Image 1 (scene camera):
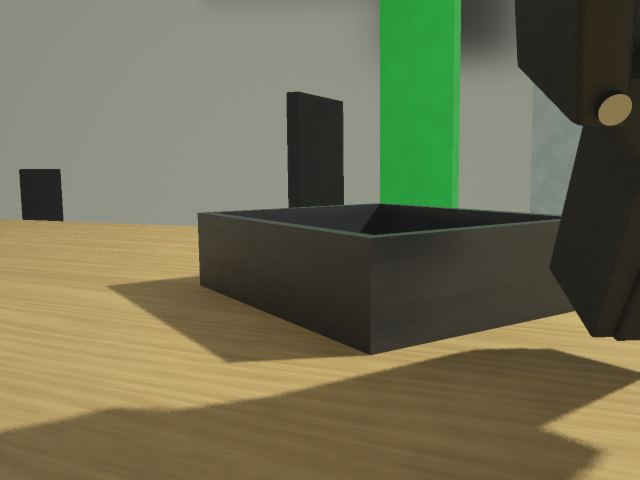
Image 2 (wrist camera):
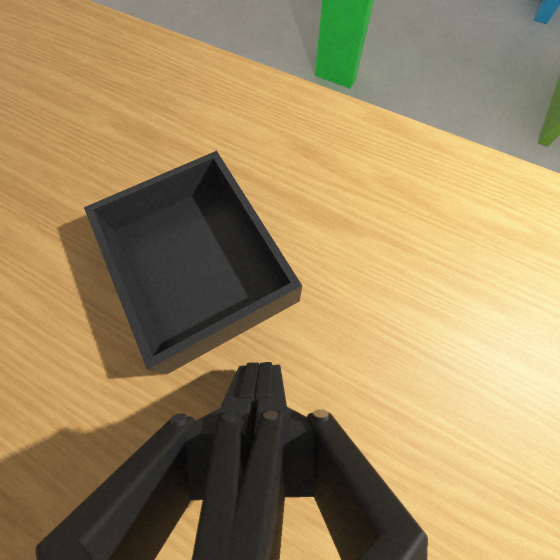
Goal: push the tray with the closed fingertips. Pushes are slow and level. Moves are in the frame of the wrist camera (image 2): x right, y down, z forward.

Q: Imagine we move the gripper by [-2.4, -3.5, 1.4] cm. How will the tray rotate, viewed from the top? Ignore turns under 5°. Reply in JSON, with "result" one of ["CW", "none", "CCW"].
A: {"result": "none"}

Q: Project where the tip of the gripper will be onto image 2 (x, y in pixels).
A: [215, 306]
